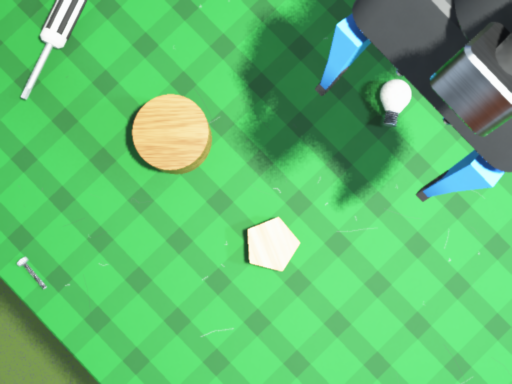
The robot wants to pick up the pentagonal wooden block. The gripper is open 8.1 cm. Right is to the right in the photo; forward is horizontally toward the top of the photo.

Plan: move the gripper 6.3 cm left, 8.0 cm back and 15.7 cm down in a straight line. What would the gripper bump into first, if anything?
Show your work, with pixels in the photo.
Path of the gripper's tip: (371, 142) to (264, 262)
Height above the table: 17.4 cm to 1.7 cm
Nothing is in the way.
Answer: Nothing
